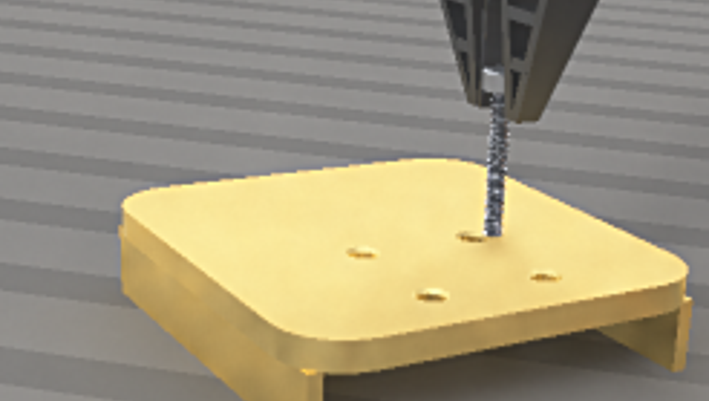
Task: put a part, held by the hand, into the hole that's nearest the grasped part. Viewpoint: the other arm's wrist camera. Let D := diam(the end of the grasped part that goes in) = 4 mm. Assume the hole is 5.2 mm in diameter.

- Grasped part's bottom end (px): (492, 234)
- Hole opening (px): (472, 236)
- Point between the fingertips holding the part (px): (502, 112)
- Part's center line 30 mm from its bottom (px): (502, 83)
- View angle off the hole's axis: 72°
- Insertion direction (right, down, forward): [-0.06, 0.93, 0.37]
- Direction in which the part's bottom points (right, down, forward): [-0.06, 0.93, 0.37]
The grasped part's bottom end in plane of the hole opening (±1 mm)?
Yes
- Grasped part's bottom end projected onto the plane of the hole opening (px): (492, 235)
